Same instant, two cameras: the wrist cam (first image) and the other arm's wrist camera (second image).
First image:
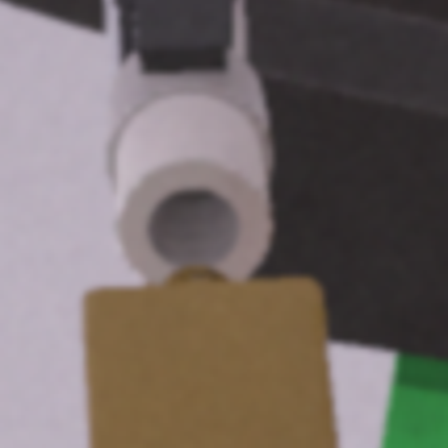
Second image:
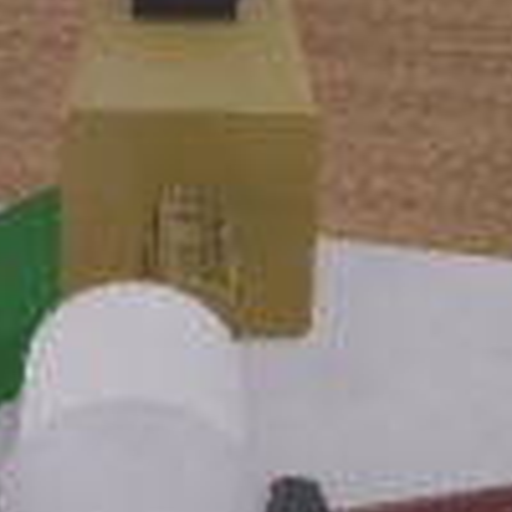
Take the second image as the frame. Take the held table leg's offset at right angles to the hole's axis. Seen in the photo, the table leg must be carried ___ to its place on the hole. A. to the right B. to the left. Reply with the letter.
B
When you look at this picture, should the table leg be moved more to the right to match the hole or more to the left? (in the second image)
left
